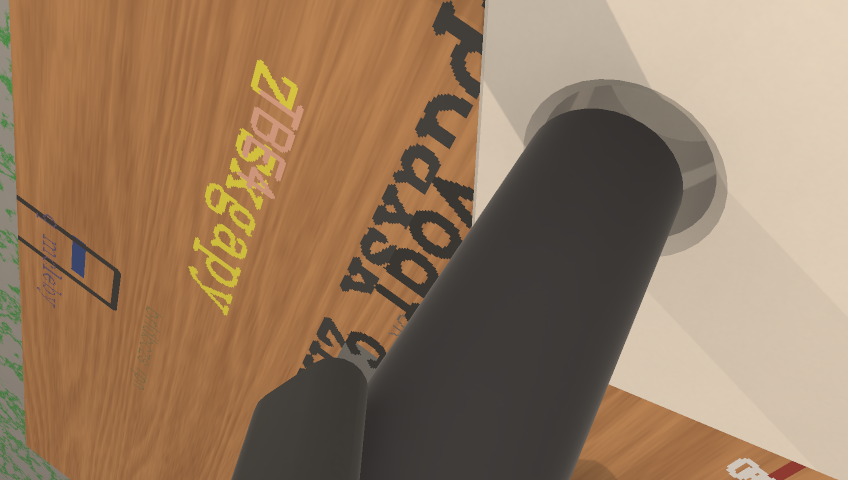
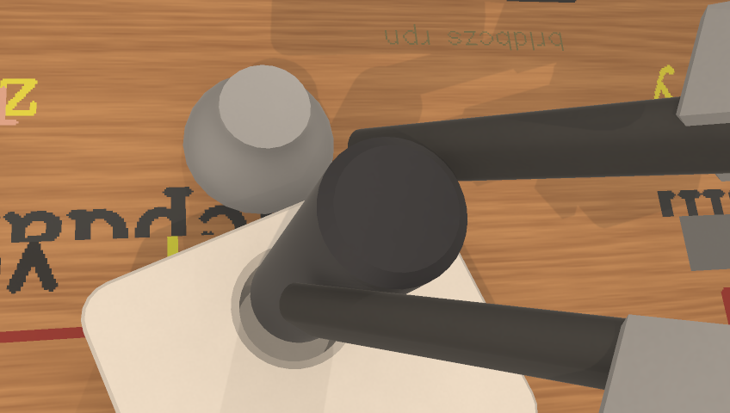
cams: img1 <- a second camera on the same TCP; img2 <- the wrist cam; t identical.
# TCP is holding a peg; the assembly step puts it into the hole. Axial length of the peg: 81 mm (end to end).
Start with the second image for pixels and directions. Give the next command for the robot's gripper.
Swing the peg's tail end 4 degrees left and 2 degrees toward the top of the picture, pivoting on its tip. Move the peg 1.9 mm toward the bottom of the picture. Then push it straight in.
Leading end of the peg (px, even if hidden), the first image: (605, 172)
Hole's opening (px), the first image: (619, 173)
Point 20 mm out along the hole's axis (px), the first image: (566, 258)
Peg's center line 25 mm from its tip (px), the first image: (547, 280)
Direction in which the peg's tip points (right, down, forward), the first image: [0.42, -0.58, 0.70]
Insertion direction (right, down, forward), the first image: [0.49, -0.59, 0.64]
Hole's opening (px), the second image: (294, 305)
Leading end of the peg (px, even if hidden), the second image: (296, 295)
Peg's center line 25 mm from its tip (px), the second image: (318, 277)
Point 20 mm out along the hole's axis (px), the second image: (304, 287)
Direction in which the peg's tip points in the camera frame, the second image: [-0.26, 0.26, 0.93]
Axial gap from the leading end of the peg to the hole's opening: 2.1 mm
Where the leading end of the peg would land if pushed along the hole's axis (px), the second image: (296, 297)
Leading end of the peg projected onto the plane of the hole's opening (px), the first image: (610, 164)

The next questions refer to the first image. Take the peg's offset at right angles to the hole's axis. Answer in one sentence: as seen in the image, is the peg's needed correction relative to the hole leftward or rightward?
Its needed correction is rightward.

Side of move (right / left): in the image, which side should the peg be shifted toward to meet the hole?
Right
